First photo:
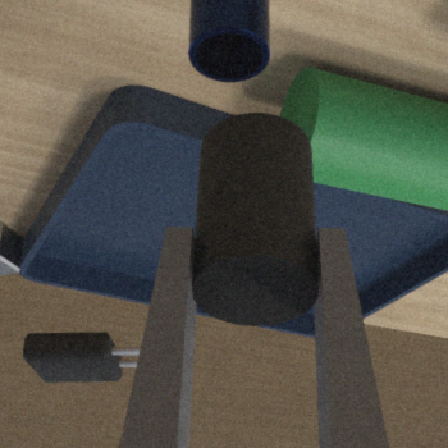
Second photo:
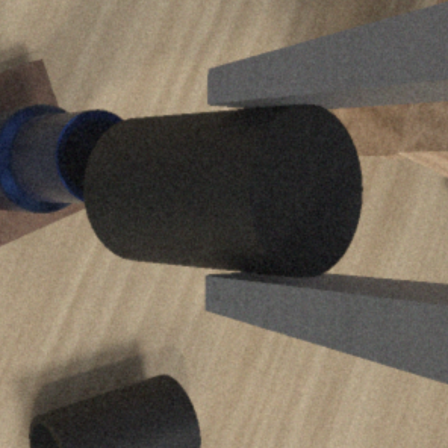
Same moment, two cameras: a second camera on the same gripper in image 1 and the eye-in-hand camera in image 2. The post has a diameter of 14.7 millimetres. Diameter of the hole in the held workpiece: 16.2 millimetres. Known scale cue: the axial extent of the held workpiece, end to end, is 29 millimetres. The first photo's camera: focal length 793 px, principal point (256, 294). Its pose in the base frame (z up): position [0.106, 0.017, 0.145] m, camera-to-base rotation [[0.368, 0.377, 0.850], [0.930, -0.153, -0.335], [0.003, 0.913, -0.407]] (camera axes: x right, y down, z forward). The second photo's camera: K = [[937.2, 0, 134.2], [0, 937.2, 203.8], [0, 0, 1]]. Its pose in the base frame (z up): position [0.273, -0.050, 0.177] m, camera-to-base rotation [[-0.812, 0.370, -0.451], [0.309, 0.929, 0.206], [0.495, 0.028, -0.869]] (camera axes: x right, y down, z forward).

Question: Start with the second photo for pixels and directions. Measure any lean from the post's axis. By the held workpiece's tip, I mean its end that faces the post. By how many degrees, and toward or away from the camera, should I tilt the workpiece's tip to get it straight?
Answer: 10 degrees, away from the camera.
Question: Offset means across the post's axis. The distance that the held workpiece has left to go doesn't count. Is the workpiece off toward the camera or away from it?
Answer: toward
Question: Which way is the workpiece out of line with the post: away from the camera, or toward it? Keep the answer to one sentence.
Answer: It is out of line toward the camera.
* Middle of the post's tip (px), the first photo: (229, 56)
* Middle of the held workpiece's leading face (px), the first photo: (256, 153)
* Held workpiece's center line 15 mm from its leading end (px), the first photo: (255, 219)
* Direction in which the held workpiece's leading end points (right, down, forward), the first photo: [0.00, -0.83, 0.56]
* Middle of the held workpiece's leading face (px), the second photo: (139, 189)
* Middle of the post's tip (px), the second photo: (99, 156)
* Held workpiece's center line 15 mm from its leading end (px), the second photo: (217, 190)
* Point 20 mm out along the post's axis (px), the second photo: (167, 154)
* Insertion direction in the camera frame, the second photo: [-0.49, -0.03, 0.87]
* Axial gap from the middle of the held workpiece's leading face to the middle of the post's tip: 18.3 mm
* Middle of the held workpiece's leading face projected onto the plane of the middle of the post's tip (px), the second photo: (79, 187)
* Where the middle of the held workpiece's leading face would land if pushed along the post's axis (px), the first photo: (255, 69)
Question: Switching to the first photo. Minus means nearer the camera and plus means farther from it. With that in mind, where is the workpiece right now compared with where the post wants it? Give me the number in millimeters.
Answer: +3.2 mm
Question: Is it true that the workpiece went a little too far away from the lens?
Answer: Yes
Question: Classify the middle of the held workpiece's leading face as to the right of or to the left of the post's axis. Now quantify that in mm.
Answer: Right, 4.8 mm
